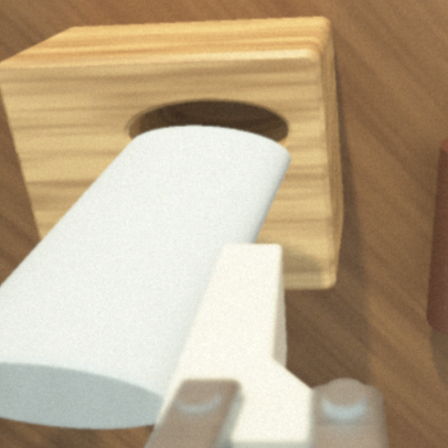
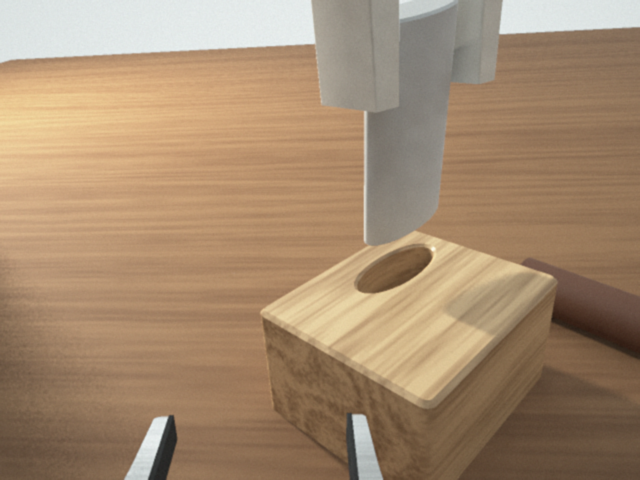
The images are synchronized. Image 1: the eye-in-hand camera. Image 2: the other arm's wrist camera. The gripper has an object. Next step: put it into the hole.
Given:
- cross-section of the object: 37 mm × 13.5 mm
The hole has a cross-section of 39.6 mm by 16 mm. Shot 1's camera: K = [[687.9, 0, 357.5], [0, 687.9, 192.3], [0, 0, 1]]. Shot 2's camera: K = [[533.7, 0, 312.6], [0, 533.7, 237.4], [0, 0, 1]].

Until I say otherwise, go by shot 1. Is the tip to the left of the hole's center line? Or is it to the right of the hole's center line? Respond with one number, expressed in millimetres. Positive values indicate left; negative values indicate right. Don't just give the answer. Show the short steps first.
Tip at (209, 152), hole at (207, 133)
Gap along the axis ≈ 15.4 mm
Pushed straight in, it lands at (224, 129)
Its miss has a component of 17.5 px right
Scale that way ≈ 4.1 px/mm
Offset = 17.5 / 4.1 = 4.3 mm
So: -4.3
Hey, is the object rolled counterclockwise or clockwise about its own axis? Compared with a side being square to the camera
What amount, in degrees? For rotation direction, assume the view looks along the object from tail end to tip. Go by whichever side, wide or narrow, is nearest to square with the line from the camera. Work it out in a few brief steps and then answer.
Across its tip, its midline runs from (136, 148) to (285, 156)
Square to the camera, that would run from (141, 108) to (274, 194)
So it's rolled about 35° counterclockwise
So: Counterclockwise, 35°
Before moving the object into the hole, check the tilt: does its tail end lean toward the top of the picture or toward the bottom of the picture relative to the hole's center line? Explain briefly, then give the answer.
Tip at (209, 152)
50 mm back along its center line: (112, 297)
If it were straight, that would be at (136, 269)
The difference has a component of 30.6 px toward the bottom of the picture
At about 5.47 px/mm, that's 30.6 / 5.47 = 5.6 mm
Its tail end leans asin(5.6 / 50) = 6° that way, so its tip points toward the top of the picture
So: Down
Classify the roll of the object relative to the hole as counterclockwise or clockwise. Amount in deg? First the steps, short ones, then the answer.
Across its tip, its midline runs from (136, 148) to (285, 156)
Matched to the hole, that would run from (136, 151) to (285, 153)
So it's rolled about 3° clockwise
So: Clockwise, 3°
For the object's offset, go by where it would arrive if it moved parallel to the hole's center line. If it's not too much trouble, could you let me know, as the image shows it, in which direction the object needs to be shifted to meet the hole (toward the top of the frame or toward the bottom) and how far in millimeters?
Toward the bottom of the frame, 1.3 mm
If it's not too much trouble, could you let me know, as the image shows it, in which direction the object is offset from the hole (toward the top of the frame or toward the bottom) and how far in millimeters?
Toward the top of the frame, 1.3 mm
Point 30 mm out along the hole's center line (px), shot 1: (173, 184)
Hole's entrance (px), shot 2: (396, 266)
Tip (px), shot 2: (402, 222)
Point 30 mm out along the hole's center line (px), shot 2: (398, 188)
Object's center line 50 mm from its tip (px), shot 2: (410, 82)
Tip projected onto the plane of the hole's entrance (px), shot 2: (401, 260)
